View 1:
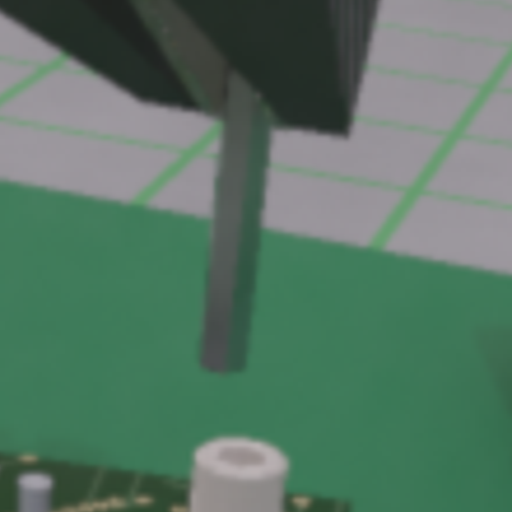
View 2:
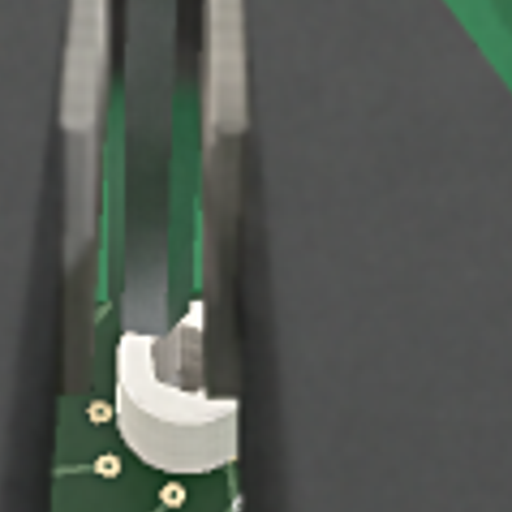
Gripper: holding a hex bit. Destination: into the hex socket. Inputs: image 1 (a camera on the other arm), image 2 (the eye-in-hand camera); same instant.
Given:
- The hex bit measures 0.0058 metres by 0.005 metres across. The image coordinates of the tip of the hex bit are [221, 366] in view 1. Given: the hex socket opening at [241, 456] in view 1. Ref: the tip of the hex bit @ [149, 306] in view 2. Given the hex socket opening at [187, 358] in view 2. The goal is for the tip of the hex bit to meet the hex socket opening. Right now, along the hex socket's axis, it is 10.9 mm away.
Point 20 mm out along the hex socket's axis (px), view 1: [261, 282]
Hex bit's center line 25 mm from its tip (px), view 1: [245, 133]
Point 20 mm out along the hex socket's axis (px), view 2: [194, 207]
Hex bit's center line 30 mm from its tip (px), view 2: [155, 47]
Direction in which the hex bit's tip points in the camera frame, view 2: [-0.01, 0.64, 0.77]
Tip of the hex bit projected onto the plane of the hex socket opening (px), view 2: [148, 385]
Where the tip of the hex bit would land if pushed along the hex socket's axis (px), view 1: [211, 458]
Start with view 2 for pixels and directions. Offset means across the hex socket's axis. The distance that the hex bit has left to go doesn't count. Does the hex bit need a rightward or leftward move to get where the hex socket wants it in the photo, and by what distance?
Rightward, 2.8 mm
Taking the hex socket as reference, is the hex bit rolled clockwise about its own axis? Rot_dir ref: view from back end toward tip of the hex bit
No
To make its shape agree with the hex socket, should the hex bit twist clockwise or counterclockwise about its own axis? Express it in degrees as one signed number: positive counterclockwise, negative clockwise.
-13
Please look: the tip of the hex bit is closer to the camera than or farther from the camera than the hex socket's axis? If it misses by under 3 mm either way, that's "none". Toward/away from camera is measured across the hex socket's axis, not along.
none
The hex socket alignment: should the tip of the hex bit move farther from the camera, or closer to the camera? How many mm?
Farther, 2.3 mm
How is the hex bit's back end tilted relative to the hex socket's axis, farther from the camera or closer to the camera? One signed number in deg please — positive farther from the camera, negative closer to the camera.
0
